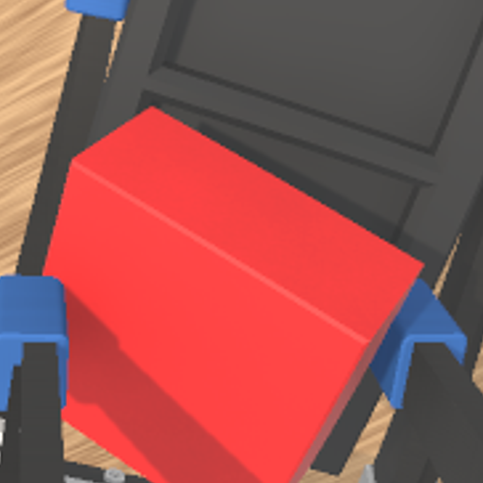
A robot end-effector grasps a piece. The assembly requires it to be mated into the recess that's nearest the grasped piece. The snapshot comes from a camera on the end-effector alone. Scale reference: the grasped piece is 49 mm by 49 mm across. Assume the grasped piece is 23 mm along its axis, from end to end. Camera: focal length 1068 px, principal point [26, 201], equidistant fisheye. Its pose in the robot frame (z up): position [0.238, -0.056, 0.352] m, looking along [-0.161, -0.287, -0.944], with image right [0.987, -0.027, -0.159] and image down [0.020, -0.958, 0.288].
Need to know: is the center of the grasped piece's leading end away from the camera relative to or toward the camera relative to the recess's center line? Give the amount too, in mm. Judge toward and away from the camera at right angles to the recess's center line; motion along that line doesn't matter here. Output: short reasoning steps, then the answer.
Leading end at [237, 296], recess at [241, 272]
Gap along the axis ≈ 15.9 mm
Pushed straight in, it lands at [237, 254]
Its miss has a component of 18.1 px toward the camera
Scale that way ≈ 5.01 px/mm
Offset = 18.1 / 5.01 = 3.6 mm
Answer: Toward, 3.6 mm
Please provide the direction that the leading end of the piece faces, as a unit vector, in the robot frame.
[0.48, 0.18, -0.86]
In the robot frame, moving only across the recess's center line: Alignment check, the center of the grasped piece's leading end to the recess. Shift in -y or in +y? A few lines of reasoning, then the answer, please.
Move right ≈ 0.7 mm, along [1.00, 0.06, 0.02]
Move away from the camera ≈ 3.6 mm, along [0.06, -0.99, -0.11]
y: 0.7 × 0.06 + 3.6 × -0.99 = -3.5 mm
Answer: -y
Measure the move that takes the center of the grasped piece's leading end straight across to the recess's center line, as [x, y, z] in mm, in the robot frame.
[1.0, -3.5, -0.4]
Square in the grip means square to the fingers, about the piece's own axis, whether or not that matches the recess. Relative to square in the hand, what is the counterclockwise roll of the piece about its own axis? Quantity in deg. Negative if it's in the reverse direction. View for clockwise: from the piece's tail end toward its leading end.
-11
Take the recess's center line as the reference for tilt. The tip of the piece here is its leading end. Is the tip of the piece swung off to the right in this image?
Yes.
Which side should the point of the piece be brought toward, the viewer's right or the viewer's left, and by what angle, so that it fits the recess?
The viewer's left, 28°
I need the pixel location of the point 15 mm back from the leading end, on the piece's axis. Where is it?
[192, 342]
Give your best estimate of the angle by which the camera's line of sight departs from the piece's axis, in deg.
41°
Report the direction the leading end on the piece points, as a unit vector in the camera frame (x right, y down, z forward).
[0.60, -0.41, 0.68]
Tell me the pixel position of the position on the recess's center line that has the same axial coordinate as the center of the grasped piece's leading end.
[242, 315]
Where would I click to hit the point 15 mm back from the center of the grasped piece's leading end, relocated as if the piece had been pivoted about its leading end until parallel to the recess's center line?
[238, 343]
